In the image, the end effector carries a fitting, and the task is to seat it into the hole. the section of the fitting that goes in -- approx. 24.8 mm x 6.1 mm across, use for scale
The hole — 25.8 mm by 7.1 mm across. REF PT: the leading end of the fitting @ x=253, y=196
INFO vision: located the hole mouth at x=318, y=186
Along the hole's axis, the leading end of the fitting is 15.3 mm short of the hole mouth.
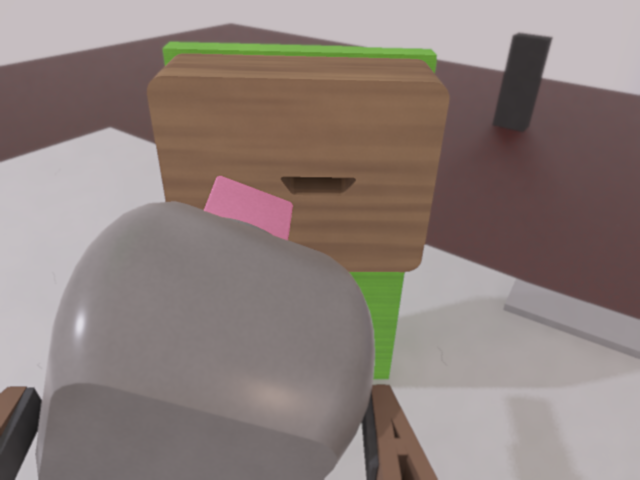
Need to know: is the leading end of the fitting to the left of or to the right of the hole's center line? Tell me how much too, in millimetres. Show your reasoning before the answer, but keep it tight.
Leading end at x=253, y=196, hole at x=318, y=186
Gap along the axis ≈ 15.3 mm
Pushed straight in, it lands at x=257, y=174
Its miss has a component of 61.2 px left
Scale that way ≈ 2.93 px/mm
Offset = 61.2 / 2.93 = 20.9 mm
So: left, 20.9 mm

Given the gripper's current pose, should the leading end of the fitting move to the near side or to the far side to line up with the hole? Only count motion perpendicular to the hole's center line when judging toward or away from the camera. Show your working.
Leading end at x=253, y=196, hole at x=318, y=186
Gap along the axis ≈ 15.3 mm
Pushed straight in, it lands at x=257, y=174
Its miss has a component of 5.7 px to the near side
Scale that way ≈ 2.63 px/mm
Offset = 5.7 / 2.63 = 2.2 mm
So: far side

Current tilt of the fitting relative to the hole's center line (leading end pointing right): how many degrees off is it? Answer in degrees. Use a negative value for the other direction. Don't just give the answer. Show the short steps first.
Leading end at x=253, y=196
50 mm back along its center line: x=222, y=315
If it were straight, that would be at x=231, y=300
The difference has a component of 9.5 px left
At about 4.38 px/mm, that's 9.5 / 4.38 = 2.2 mm
Its rear end leans asin(2.2 / 50) = 3° that way, so its leading end points right
So: 3

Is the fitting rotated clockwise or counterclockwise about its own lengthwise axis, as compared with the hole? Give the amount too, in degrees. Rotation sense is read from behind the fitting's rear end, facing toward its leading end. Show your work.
Across its leading end, its midline runs from x=218, y=183 to x=287, y=208
Matched to the hole, that would run from x=217, y=194 to x=289, y=197
So it's rolled about 22° clockwise
So: clockwise, 22 degrees

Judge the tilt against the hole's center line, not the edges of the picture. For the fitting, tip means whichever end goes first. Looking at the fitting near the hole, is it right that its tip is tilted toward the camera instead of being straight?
Yes

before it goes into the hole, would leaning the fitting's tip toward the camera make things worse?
yes

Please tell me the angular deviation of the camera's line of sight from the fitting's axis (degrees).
35 degrees

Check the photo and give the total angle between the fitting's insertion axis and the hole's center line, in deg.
6 degrees
